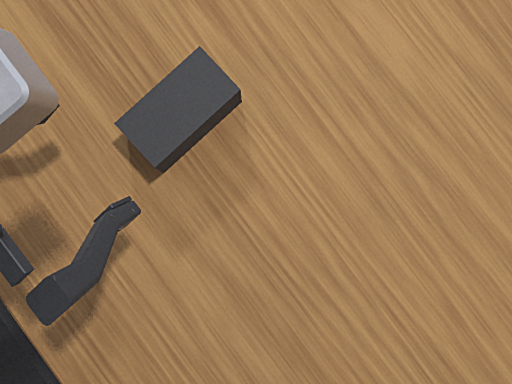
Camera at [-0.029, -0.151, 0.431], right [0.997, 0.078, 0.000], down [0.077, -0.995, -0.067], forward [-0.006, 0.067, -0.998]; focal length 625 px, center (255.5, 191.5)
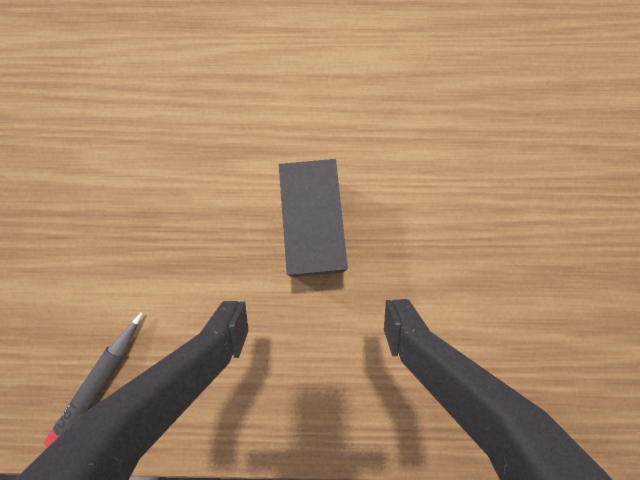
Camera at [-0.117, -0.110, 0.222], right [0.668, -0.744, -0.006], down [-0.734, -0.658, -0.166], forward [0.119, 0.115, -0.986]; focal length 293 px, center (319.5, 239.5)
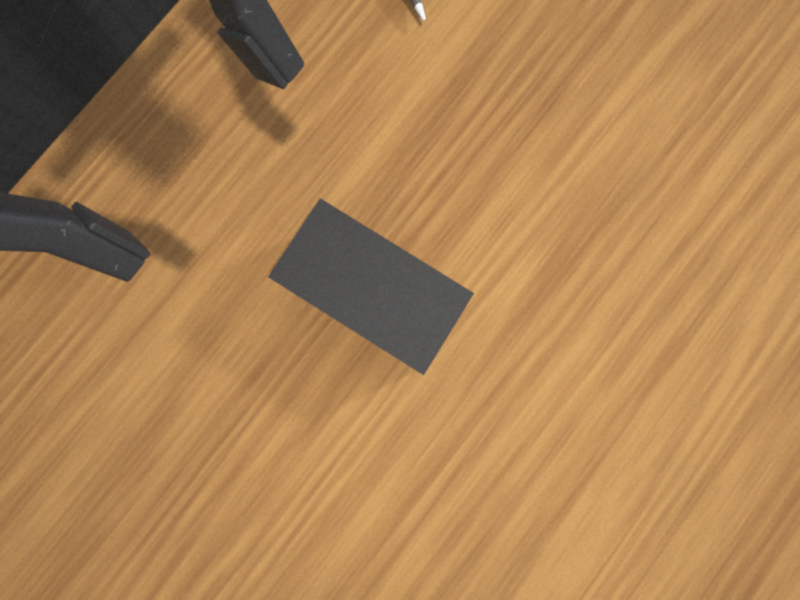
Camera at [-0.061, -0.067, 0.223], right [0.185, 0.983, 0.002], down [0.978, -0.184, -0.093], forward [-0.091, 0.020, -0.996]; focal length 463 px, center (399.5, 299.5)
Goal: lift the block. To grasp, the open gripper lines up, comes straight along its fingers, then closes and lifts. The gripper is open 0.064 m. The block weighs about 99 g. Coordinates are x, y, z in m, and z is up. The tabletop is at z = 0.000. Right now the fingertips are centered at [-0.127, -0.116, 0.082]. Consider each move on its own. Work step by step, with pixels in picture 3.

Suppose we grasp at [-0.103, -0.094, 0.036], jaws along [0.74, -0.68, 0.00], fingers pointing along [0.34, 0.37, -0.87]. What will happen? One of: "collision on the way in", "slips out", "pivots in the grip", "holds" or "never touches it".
Open fingertips: [273, 319] and [358, 188]
Their height above the table: 0.036 m
Way in: clear.
The fingers overlap it by 0.007 m from their tips.
Width at the pads: 0.038 m
Once gripped, the pads press on it head-on.
Weight: about 99 g
Center of mass: [373, 290]
The pads can hold that.
Answer: holds

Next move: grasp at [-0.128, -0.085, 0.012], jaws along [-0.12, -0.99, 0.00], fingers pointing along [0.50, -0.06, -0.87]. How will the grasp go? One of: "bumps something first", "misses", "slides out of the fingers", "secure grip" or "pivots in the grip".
Open fingertips: [267, 212] and [404, 203]
Their height above the table: 0.012 m
Way in: clear.
The fingers overlap it by 0.007 m from their tips.
They meet a corner or a slope.
That's too steep for friction to hold.
Answer: slides out of the fingers

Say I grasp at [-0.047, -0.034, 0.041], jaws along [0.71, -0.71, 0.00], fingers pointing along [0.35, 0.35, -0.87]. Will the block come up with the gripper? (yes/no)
Open fingertips: [443, 430] and [533, 293]
Their height above the table: 0.041 m
Way in: clear.
Between the pads: nothing. They close 0.008 m to the side of it.
Answer: no

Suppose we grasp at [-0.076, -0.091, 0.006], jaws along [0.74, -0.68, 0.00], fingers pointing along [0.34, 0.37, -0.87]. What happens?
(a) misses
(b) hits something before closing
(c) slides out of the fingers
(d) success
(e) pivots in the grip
Open fingertips: [305, 379] and [378, 263]
Their height above the table: 0.006 m
Way in: a finger hits the block at [325, 201].
Answer: b

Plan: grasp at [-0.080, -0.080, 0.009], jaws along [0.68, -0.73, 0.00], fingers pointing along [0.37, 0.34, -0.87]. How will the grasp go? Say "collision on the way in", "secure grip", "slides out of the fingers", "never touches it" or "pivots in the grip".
Open fingertips: [321, 362] and [404, 251]
Their height above the table: 0.009 m
Way in: clear.
The fingers overlap it by 0.039 m from their tips.
Width at the pads: 0.038 m
Once gripped, the pads press on it head-on.
Weight: about 99 g
Center of mass: [373, 290]
The pads can hold that.
Answer: secure grip

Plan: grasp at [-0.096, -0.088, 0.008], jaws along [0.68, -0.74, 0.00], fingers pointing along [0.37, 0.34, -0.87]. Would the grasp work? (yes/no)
Open fingertips: [300, 331] and [383, 222]
Their height above the table: 0.008 m
Way in: clear.
The fingers overlap it by 0.037 m from their tips.
Width at the pads: 0.040 m
Once gripped, the pads press on it head-on.
Weight: about 99 g
Center of mass: [373, 290]
The pads can hold that.
Answer: yes
